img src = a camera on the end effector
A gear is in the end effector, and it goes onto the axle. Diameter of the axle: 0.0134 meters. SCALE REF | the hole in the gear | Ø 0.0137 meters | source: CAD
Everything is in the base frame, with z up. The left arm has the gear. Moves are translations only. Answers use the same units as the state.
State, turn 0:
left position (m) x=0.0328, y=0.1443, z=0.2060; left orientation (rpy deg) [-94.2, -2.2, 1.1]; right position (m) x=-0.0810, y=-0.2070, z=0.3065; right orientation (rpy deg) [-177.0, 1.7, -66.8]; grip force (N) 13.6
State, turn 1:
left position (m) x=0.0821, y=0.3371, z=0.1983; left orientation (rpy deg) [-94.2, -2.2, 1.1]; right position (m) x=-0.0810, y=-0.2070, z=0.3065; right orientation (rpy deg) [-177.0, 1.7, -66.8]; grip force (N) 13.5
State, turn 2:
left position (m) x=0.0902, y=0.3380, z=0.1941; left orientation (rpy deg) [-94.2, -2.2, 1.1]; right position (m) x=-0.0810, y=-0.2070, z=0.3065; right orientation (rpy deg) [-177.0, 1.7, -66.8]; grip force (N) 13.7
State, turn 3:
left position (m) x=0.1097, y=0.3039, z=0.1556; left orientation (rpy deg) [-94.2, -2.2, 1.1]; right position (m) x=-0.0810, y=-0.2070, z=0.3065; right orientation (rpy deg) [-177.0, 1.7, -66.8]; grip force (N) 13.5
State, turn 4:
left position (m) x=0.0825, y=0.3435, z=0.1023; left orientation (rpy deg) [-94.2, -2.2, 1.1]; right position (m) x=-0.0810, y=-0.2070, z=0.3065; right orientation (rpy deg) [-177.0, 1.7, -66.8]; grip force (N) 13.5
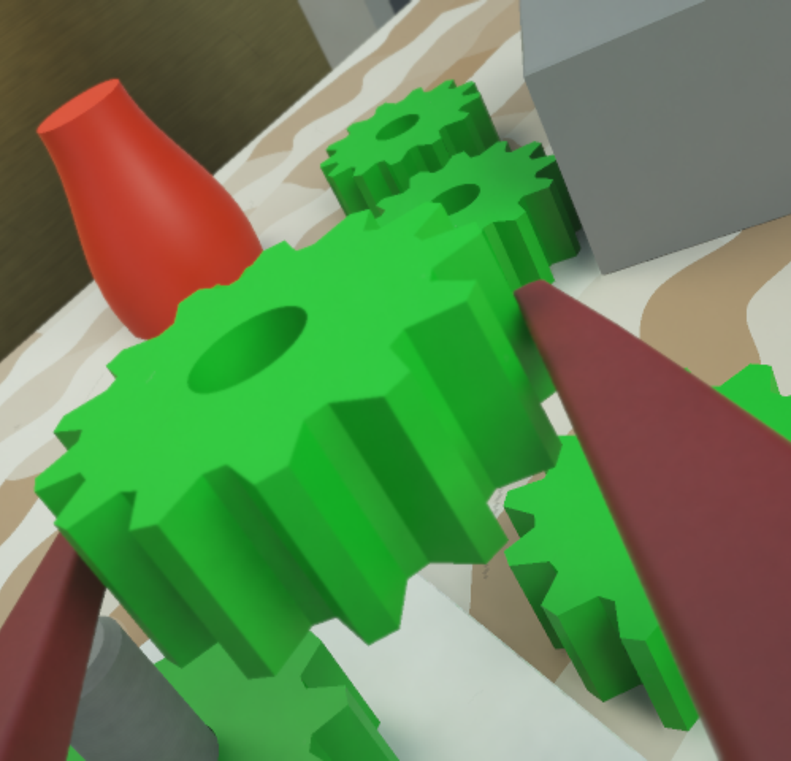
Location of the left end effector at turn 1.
x=0.0821, y=0.3371, z=0.1983
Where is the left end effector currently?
x=0.0825, y=0.3435, z=0.1023
